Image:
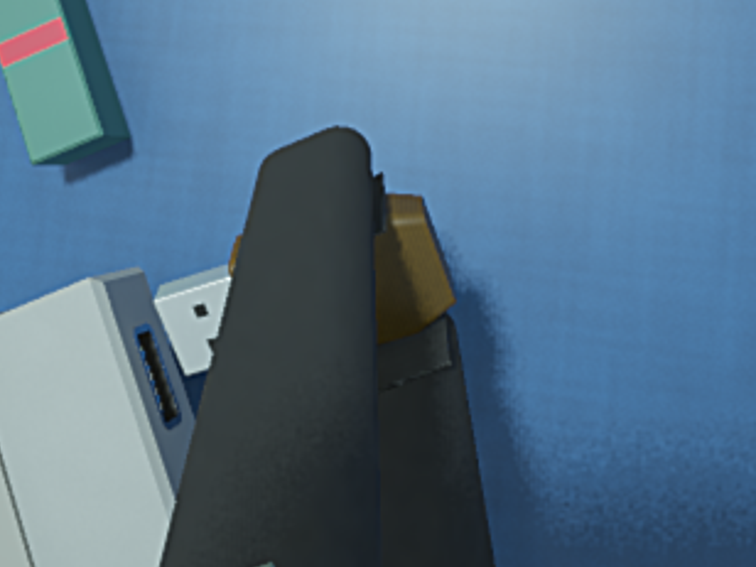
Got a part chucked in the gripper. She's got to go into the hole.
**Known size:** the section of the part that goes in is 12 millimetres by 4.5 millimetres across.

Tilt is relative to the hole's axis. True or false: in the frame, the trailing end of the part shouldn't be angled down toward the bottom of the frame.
True

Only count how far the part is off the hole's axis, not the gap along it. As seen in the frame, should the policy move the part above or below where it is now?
Below

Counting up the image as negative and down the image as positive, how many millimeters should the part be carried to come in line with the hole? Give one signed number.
+5 mm

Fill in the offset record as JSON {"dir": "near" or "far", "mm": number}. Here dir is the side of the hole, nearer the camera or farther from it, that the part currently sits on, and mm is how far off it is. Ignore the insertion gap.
{"dir": "near", "mm": 6}

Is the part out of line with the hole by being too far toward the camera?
Yes

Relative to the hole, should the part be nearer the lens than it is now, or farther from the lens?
Farther

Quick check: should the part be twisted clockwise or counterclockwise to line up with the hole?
clockwise

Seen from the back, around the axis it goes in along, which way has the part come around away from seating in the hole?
Counterclockwise
